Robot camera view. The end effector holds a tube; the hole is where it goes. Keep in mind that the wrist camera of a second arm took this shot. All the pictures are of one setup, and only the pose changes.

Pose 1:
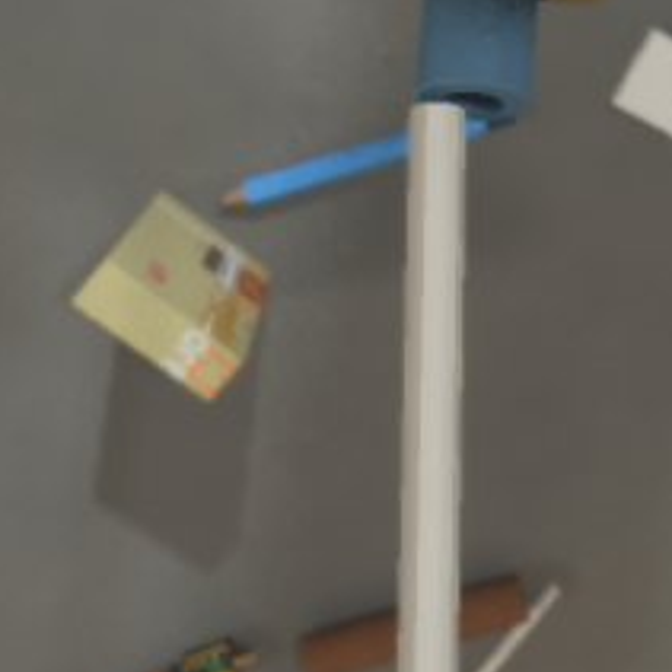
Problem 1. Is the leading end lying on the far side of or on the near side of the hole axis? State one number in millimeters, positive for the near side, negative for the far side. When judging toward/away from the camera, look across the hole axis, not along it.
-1.3
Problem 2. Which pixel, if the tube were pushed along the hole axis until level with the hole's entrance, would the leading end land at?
(438, 104)
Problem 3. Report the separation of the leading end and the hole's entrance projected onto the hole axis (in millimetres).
0.6 mm

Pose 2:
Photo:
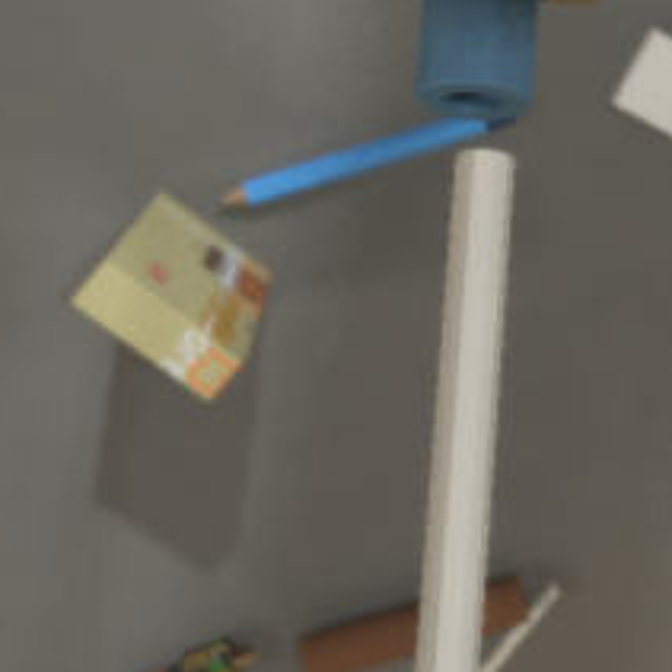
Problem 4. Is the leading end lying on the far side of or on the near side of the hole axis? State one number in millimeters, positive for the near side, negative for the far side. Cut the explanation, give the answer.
2.6
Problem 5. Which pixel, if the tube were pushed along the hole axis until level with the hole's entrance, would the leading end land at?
(490, 95)
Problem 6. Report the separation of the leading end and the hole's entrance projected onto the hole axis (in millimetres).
6.0 mm

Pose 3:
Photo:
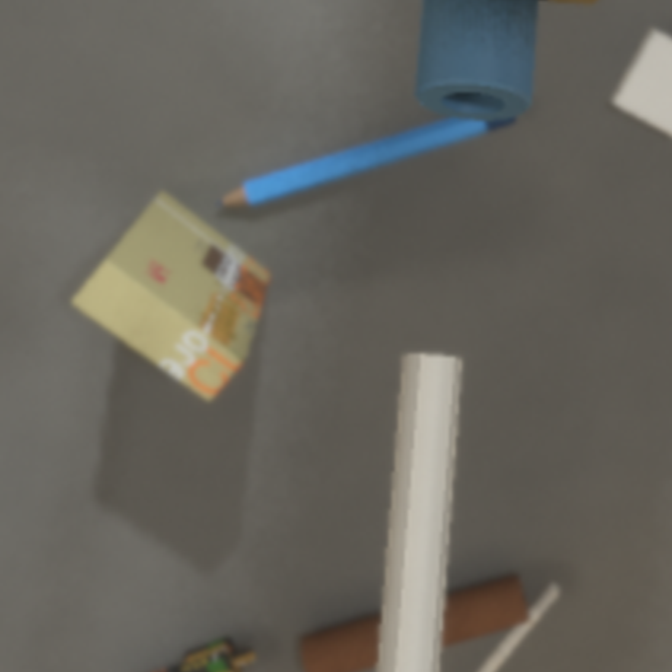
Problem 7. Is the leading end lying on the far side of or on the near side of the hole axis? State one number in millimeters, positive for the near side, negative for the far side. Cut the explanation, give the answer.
0.8
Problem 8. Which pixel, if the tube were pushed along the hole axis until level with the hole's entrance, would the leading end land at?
(453, 98)
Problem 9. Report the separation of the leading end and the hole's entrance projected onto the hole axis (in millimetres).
24.4 mm

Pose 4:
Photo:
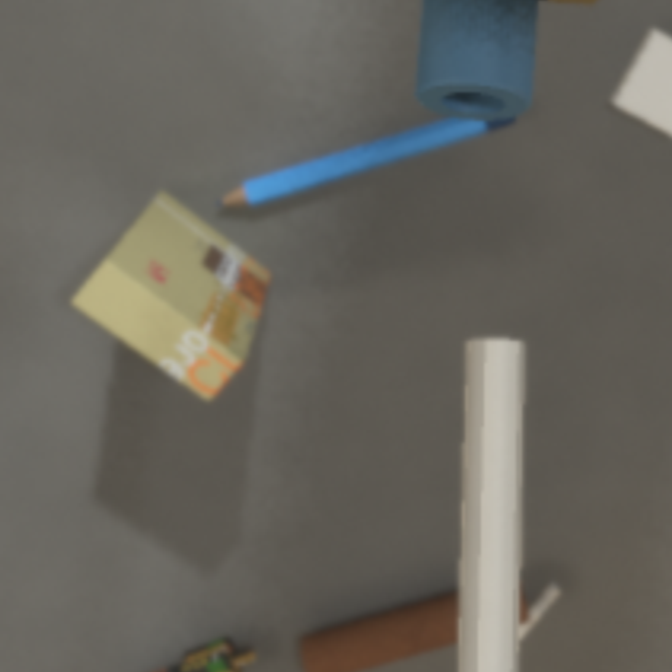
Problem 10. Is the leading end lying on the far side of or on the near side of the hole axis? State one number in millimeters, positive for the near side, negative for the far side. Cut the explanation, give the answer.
-0.4
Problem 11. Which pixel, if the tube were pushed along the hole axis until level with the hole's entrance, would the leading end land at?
(511, 107)
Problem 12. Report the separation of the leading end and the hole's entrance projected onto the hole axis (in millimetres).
22.4 mm

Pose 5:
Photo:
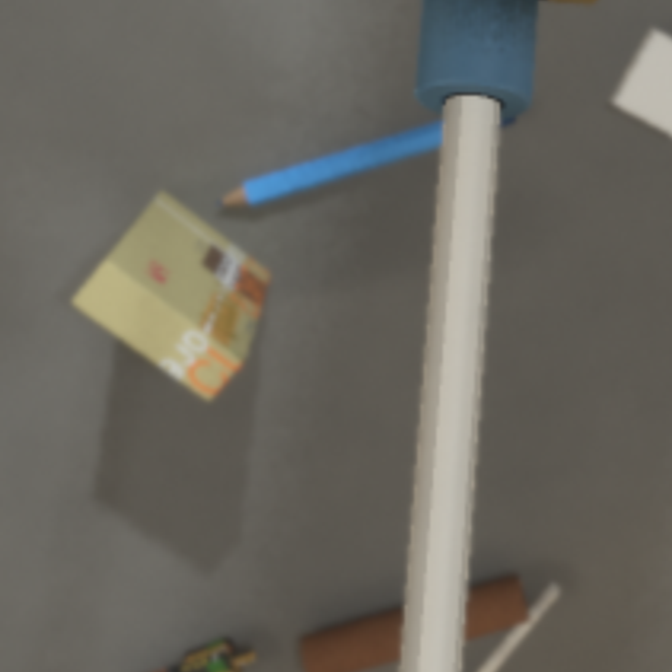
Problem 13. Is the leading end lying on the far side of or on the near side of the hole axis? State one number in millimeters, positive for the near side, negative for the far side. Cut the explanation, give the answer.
0.0
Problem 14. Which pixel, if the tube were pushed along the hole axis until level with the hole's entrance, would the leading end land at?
(472, 103)
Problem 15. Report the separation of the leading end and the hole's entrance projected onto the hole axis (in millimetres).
0.1 mm

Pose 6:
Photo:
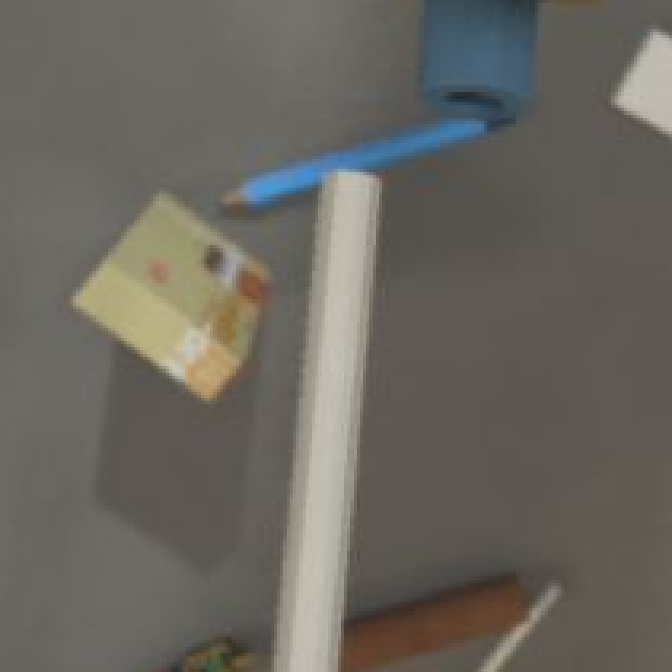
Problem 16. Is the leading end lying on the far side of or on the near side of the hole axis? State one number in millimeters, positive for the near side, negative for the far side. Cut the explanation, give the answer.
3.0
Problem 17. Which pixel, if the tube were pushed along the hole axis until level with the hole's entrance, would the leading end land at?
(360, 81)
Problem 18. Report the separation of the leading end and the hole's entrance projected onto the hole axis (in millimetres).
9.2 mm

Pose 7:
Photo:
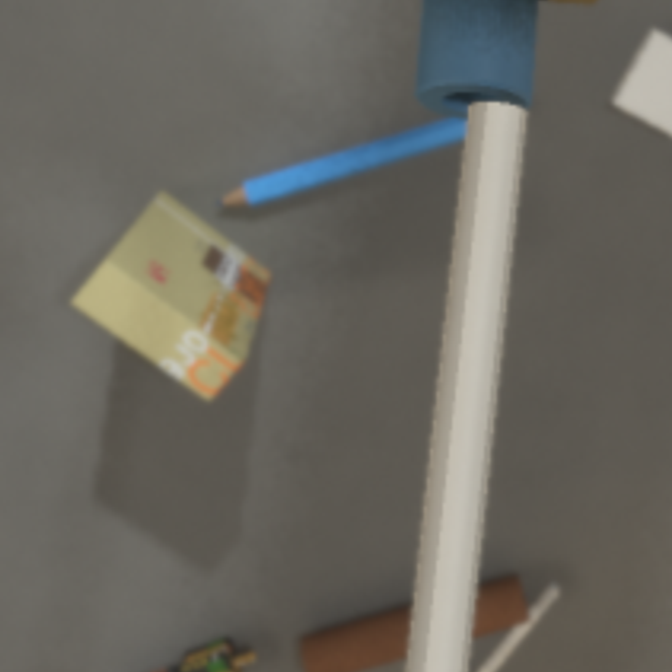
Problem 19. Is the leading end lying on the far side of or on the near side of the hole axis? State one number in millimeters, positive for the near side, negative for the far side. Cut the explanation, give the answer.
4.6
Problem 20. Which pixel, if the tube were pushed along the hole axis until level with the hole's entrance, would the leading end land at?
(499, 88)
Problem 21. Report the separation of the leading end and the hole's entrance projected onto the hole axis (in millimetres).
2.0 mm

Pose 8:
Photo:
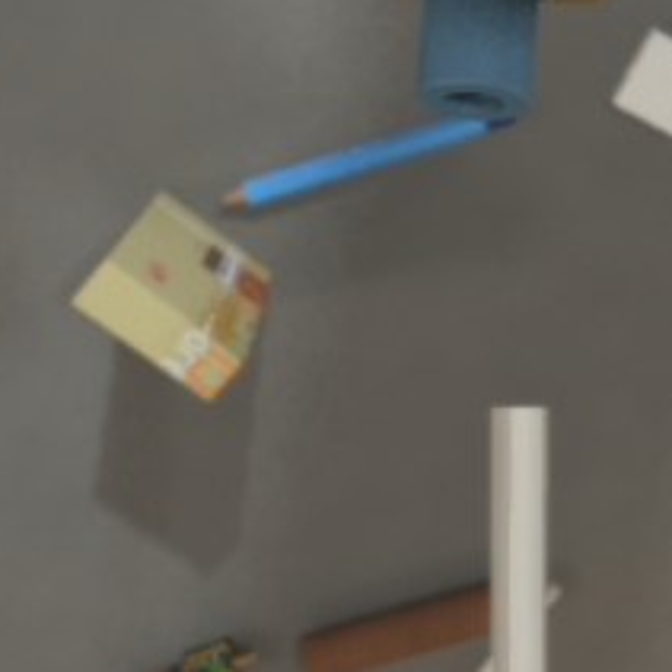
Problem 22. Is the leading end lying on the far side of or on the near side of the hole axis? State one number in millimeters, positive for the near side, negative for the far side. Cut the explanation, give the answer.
-8.0
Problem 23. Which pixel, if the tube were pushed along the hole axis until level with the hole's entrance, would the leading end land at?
(537, 133)
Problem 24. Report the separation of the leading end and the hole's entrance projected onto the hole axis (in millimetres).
27.9 mm
